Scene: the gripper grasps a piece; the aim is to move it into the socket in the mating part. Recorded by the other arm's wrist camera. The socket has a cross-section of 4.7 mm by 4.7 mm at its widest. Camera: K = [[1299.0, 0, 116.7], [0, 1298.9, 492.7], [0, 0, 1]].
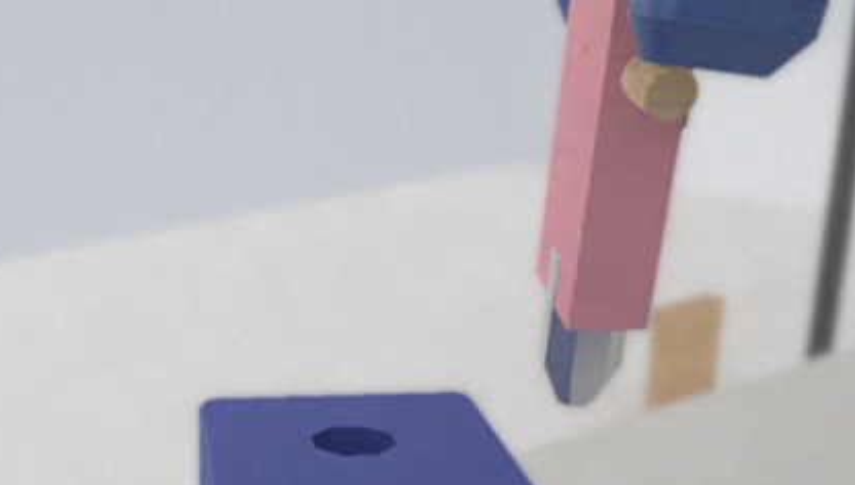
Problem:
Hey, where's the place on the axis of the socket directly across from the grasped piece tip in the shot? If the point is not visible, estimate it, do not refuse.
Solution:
[353, 427]
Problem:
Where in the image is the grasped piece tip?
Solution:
[573, 400]
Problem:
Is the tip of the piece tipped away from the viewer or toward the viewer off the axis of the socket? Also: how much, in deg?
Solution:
5 degrees away
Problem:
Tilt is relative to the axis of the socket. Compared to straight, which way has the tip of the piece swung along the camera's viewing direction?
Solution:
Away from the camera
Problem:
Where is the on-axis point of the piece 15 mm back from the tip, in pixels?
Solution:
[611, 149]
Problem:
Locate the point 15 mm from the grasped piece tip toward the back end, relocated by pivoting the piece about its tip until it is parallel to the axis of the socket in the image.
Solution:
[601, 143]
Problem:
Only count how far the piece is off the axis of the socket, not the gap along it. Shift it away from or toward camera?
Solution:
Toward
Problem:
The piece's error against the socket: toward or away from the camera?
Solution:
Away
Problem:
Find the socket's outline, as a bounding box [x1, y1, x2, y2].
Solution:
[311, 426, 395, 455]
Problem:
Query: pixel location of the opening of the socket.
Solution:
[353, 440]
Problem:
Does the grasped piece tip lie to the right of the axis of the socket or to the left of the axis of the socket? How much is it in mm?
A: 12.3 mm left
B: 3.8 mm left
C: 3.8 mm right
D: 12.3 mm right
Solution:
D
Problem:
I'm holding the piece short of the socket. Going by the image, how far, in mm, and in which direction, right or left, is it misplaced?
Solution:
12.3 mm, right
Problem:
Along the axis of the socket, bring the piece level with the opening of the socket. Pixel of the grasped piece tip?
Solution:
[571, 413]
